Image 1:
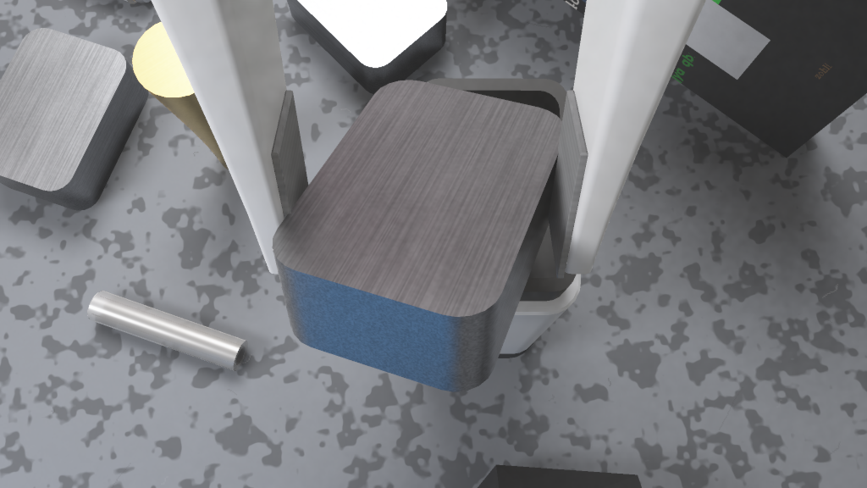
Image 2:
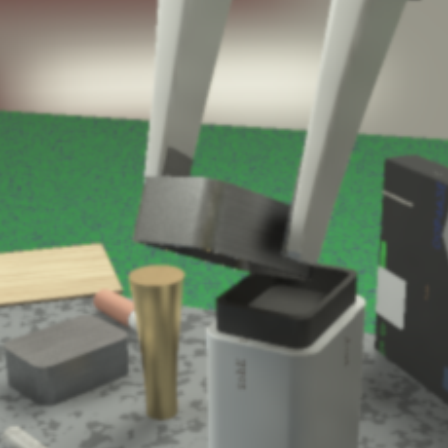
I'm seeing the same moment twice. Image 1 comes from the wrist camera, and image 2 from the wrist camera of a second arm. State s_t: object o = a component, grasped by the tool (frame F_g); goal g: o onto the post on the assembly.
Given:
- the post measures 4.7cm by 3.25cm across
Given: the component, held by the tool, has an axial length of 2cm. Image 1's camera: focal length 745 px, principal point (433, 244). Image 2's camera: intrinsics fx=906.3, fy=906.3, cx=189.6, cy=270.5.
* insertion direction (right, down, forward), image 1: [0.00, 0.26, 0.96]

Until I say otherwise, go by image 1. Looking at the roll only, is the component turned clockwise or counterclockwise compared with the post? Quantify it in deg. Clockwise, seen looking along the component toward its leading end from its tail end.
21 degrees clockwise

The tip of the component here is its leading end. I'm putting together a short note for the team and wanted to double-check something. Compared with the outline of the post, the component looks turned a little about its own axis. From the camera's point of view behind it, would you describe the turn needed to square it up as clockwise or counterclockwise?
Counterclockwise

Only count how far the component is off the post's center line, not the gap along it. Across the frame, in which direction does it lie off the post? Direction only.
left

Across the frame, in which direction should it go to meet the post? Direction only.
right
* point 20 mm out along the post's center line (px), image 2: (289, 226)
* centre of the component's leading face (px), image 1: (430, 259)
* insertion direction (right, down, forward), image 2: [0.02, 0.93, 0.36]
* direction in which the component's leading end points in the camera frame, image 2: [-0.21, 0.98, -0.06]

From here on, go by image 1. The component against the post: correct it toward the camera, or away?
away
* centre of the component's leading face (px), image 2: (222, 260)
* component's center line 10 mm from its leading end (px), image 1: (430, 221)

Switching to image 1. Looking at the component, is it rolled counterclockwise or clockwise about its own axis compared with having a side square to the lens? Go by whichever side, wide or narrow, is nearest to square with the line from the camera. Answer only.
clockwise

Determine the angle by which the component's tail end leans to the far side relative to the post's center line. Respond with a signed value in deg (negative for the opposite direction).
+27

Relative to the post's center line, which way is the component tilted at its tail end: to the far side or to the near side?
far side
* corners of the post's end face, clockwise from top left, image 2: (209, 302), (274, 255), (362, 270), (306, 321)
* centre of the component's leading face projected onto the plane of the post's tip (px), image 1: (430, 275)

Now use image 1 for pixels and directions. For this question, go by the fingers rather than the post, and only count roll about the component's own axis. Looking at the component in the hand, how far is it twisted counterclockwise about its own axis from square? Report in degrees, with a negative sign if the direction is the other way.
-21

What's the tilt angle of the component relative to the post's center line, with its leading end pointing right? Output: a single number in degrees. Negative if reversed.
+4
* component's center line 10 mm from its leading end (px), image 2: (229, 229)
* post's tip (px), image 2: (288, 285)
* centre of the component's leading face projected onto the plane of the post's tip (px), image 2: (223, 300)
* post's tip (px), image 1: (494, 180)
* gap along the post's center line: 1.3 cm
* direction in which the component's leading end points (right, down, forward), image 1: [0.00, 0.68, 0.73]
